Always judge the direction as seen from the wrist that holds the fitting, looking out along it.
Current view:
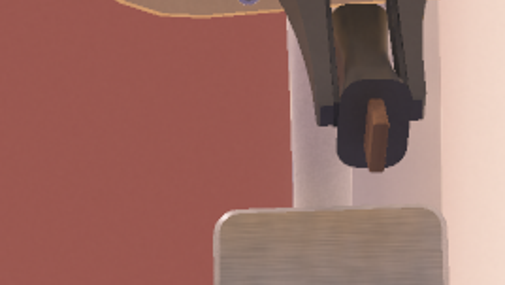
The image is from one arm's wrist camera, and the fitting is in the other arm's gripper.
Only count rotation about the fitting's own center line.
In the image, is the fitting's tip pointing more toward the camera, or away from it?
toward
